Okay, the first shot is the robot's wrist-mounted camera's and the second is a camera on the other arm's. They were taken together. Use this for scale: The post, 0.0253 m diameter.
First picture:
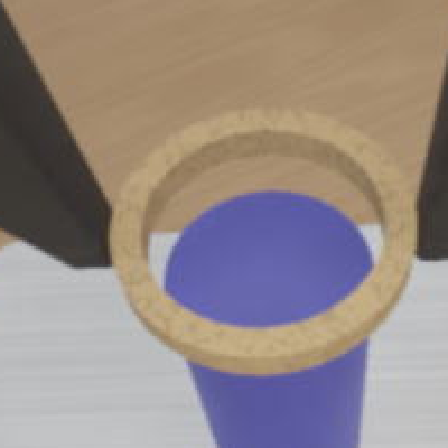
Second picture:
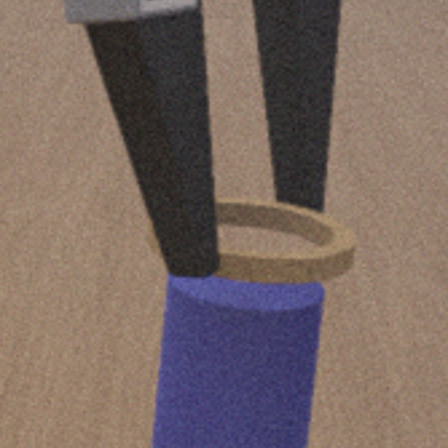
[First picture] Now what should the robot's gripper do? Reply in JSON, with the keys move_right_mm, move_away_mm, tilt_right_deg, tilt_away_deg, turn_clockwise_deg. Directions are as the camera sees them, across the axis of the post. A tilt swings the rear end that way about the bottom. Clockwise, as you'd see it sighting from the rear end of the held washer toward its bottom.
{"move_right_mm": 0.0, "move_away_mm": 0.0, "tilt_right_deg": 0, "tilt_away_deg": 0, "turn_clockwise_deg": 0}
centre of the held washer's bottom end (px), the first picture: [265, 245]
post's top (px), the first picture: [268, 274]
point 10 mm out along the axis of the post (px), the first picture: [262, 219]
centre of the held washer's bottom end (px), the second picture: [249, 250]
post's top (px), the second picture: [246, 282]
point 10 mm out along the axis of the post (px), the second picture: [252, 222]
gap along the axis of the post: 5.5 mm
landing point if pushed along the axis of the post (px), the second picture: [246, 282]
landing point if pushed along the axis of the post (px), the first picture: [268, 274]
